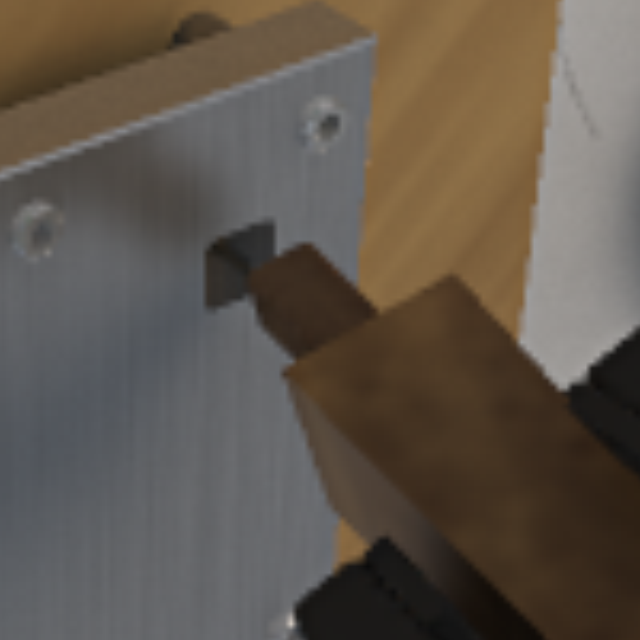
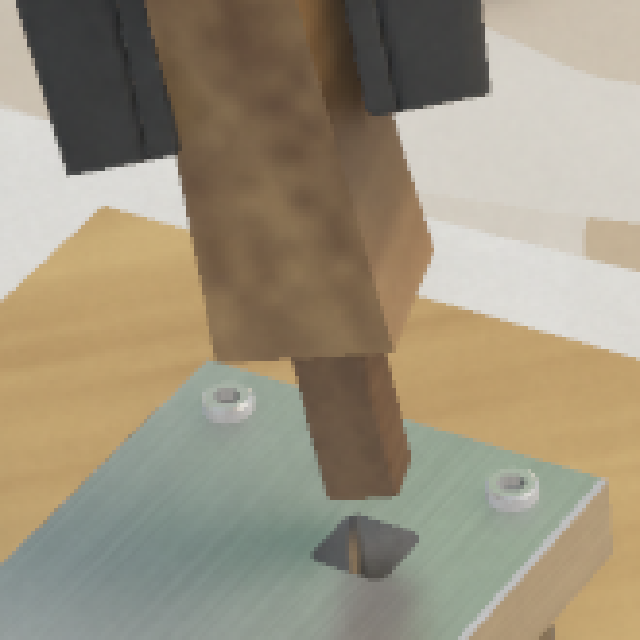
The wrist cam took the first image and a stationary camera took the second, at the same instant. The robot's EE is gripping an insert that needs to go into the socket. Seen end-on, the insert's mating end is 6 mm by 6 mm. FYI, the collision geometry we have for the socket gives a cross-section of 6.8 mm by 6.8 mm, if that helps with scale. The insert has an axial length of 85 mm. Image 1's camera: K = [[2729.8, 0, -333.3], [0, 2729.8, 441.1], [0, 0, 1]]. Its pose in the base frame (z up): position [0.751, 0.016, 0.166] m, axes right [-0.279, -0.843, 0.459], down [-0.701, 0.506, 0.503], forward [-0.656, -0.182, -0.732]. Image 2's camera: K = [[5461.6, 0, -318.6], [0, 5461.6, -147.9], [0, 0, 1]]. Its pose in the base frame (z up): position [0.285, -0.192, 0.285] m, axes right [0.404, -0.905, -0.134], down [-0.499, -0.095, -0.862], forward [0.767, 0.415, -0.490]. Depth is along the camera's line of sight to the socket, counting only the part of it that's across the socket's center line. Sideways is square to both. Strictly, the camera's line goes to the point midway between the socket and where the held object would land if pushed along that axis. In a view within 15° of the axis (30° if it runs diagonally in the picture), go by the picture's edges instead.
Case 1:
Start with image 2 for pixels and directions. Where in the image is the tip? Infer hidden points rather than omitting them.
(369, 479)
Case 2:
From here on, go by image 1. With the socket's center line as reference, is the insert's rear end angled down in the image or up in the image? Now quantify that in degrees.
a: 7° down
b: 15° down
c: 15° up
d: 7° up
a
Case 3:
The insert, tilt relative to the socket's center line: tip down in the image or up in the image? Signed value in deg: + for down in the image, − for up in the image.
-7
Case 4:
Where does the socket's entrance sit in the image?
(239, 265)
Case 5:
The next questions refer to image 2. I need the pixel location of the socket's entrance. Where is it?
(365, 546)
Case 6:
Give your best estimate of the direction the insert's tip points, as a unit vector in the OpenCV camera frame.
[0.26, 0.88, 0.39]
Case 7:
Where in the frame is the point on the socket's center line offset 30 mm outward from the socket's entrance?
(337, 229)
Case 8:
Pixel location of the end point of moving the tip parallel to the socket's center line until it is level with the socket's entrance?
(375, 537)
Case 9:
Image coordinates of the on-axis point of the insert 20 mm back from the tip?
(314, 259)
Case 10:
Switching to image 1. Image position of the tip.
(285, 283)
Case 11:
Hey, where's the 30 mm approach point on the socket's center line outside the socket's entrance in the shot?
(498, 457)
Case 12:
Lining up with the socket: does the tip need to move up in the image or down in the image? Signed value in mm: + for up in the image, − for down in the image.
-1
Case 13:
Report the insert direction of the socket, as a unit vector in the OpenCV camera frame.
[-0.46, -0.50, 0.73]
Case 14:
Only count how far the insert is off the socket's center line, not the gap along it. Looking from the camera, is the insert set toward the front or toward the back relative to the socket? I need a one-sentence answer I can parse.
It is set toward the front.
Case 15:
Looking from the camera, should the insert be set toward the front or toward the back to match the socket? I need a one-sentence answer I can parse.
It should be set toward the back.
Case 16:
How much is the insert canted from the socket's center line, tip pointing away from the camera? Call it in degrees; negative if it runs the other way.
7
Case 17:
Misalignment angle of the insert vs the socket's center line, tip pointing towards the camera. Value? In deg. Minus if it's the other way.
-7
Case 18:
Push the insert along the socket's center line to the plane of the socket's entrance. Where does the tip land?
(240, 250)
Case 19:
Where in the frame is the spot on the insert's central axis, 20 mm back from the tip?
(420, 424)
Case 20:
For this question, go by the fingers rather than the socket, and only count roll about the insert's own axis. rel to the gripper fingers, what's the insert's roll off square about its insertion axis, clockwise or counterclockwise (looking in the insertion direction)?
clockwise
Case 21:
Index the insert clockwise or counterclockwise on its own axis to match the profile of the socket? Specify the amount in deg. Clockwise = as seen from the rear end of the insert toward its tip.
19° clockwise
